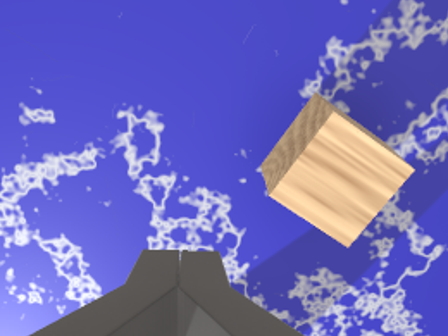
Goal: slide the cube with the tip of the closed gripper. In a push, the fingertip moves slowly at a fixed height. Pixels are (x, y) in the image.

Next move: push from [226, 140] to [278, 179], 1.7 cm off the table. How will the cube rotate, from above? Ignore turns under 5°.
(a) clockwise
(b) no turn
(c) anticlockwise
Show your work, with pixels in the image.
In the image, it goes mostly right.
The center of mass is at [331, 167]. Projected to the push's height, it's at [328, 163].
The push's line passes below the center of mass.
Pushing right, below the center of mass, turns it counterclockwise.
Answer: c
